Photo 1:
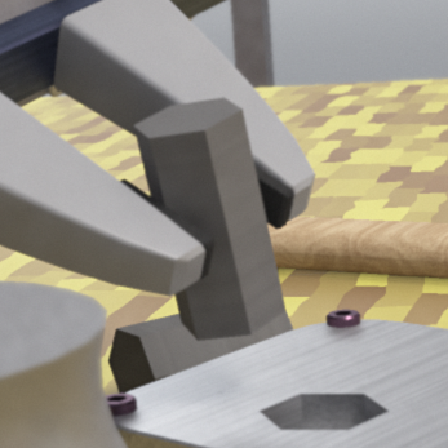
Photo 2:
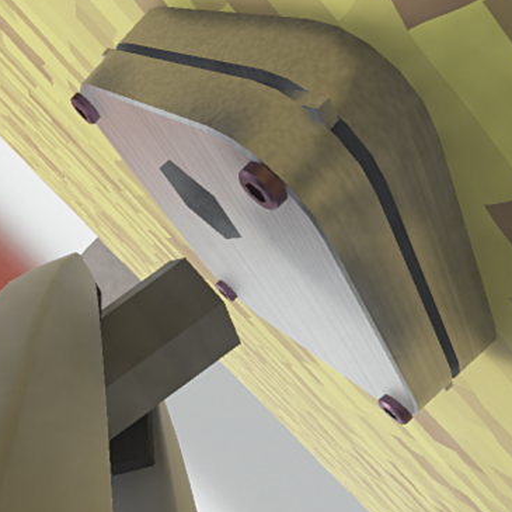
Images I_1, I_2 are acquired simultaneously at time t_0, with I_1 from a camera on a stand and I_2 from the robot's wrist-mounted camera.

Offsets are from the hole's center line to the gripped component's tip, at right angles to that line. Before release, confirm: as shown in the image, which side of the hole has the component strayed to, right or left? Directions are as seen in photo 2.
Right
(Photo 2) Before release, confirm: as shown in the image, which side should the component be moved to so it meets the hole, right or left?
Left
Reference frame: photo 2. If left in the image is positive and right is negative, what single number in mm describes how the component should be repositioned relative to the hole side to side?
+11 mm
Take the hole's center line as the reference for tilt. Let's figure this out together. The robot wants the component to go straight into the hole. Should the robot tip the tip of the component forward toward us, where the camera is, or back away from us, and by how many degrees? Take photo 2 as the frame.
Forward toward us, 7 degrees.
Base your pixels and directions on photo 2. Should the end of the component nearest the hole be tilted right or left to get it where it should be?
left
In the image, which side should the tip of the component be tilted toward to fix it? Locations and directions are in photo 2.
Left
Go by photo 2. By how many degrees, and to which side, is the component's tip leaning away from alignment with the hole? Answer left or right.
9 degrees, right
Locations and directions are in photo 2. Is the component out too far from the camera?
No
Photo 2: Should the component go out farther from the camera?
Yes
